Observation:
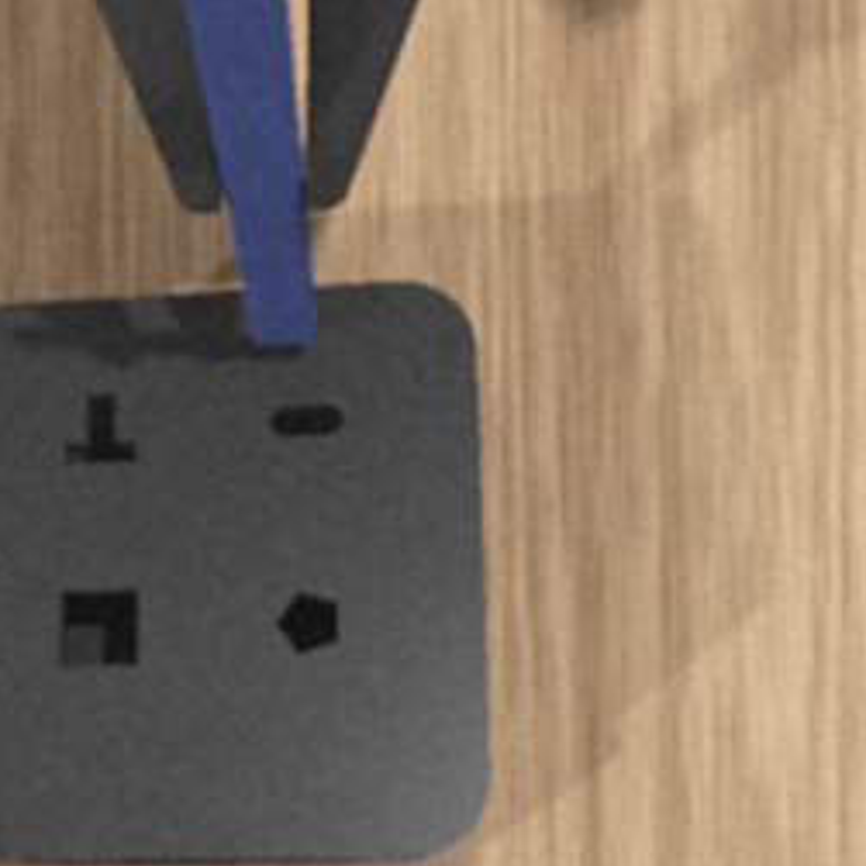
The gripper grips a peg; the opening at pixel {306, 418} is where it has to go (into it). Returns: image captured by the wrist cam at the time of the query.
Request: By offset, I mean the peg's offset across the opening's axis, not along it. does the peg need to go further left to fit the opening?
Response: no
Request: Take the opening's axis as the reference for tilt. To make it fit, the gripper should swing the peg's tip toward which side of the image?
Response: Left
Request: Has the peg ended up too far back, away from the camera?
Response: Yes
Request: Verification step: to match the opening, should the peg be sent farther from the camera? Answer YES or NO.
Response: NO
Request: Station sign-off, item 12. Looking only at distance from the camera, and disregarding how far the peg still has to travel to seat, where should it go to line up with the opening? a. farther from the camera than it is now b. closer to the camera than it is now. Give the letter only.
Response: b
